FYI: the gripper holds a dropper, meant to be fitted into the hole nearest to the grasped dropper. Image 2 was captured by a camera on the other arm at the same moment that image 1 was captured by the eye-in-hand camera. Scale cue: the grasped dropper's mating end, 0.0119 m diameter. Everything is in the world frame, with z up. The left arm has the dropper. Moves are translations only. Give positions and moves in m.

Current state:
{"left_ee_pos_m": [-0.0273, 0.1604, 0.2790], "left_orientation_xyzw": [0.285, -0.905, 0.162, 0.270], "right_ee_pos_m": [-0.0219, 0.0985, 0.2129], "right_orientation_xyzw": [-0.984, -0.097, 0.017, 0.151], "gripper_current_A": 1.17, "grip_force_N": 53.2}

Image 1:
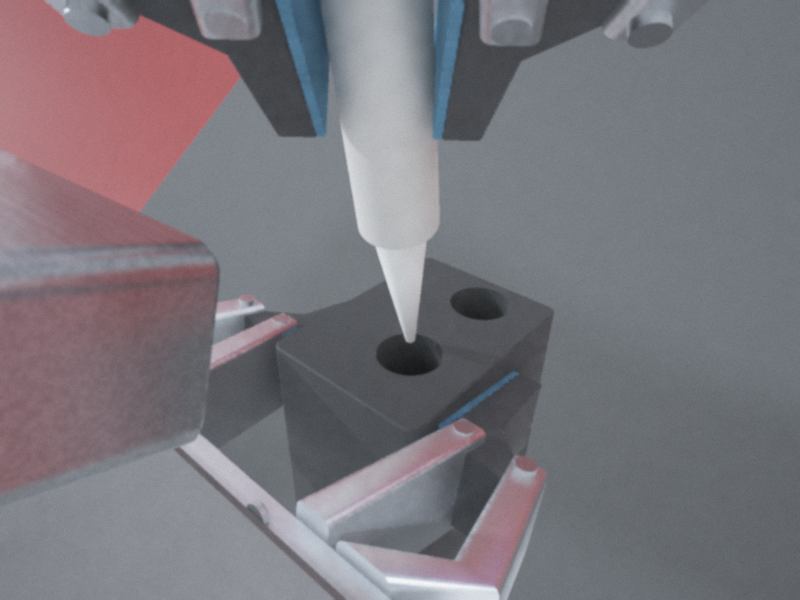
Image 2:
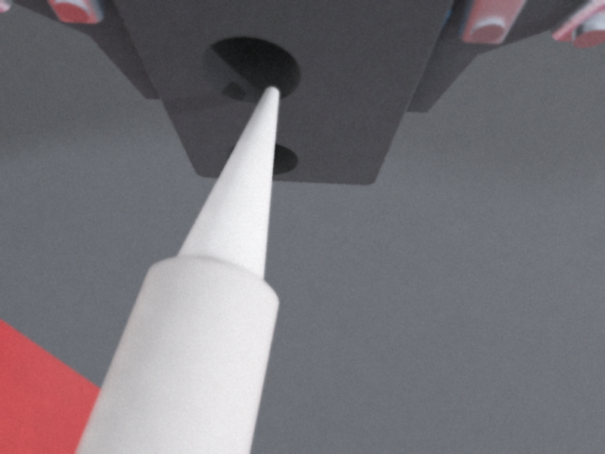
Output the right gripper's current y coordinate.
0.0985
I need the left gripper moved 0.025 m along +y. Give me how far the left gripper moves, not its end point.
[0.0000, 0.0250, 0.0000]
